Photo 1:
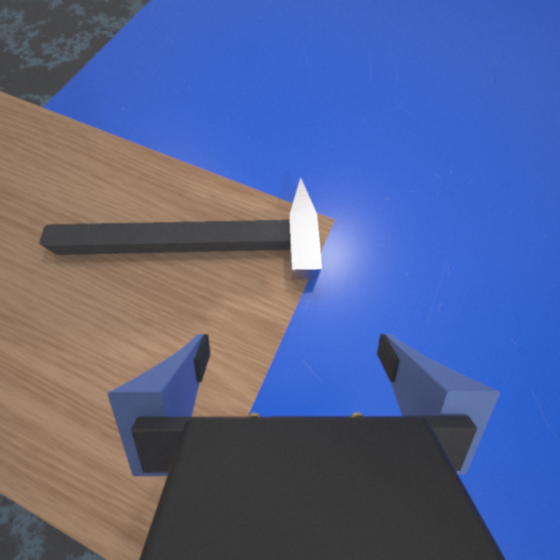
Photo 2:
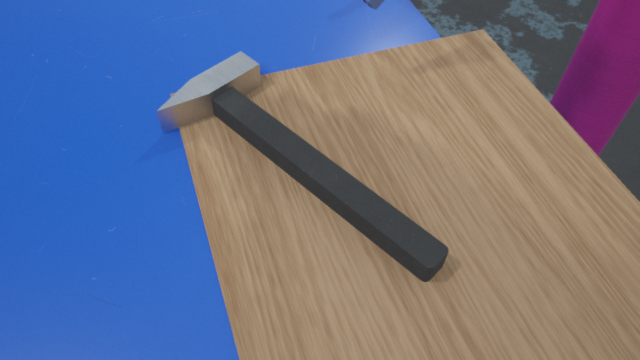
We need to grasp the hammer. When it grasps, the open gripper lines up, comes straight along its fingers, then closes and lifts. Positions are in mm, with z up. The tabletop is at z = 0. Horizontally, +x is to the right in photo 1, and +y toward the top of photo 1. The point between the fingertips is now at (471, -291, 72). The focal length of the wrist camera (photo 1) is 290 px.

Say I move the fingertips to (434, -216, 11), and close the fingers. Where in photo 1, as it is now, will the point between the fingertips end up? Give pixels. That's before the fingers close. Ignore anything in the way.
(245, 263)

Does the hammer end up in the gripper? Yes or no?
No

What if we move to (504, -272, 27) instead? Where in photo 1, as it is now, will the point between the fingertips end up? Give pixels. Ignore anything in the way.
(337, 326)

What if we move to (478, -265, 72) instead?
(306, 297)
